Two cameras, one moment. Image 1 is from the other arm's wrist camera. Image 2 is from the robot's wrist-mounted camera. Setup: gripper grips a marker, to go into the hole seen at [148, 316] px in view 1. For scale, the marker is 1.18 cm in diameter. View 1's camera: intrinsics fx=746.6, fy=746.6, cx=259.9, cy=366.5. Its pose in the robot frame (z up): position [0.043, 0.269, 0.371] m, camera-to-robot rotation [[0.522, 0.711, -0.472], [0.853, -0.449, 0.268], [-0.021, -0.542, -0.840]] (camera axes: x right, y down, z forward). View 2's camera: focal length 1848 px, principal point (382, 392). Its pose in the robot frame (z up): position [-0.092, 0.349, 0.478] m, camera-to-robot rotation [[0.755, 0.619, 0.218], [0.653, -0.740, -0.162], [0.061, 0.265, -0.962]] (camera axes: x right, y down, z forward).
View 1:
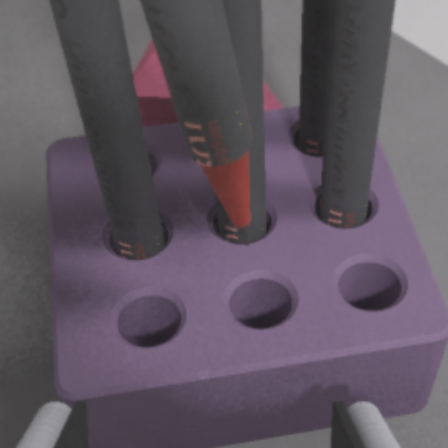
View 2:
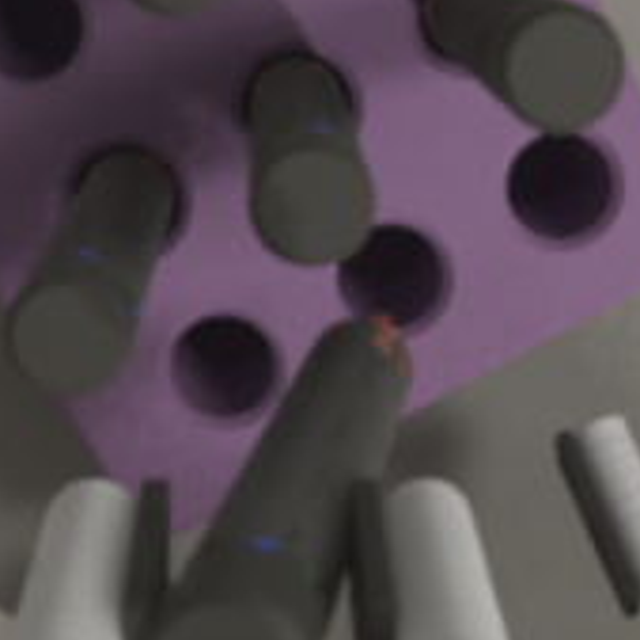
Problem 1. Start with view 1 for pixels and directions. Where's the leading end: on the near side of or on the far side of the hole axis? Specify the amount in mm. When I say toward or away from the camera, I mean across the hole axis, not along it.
0.7 mm to the far side
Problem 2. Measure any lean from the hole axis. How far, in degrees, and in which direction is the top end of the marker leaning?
9° to the left
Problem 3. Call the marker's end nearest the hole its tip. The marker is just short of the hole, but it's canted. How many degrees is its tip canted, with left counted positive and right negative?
-9°
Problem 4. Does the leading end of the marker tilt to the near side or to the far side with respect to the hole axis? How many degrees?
4° to the near side
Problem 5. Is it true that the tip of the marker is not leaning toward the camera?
No
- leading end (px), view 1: (247, 243)
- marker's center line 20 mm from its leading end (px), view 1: (226, 166)
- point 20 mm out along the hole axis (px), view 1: (133, 257)
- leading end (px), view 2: (383, 317)
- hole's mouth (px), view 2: (222, 369)
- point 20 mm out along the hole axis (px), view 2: (218, 410)
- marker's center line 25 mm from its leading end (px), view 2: (359, 369)
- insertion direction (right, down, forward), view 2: [-0.06, -0.26, 0.96]
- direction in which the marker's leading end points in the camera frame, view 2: [0.10, -0.27, 0.96]
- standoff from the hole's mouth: 18.7 mm
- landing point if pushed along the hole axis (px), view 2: (374, 285)
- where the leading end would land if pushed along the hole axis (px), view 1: (250, 300)
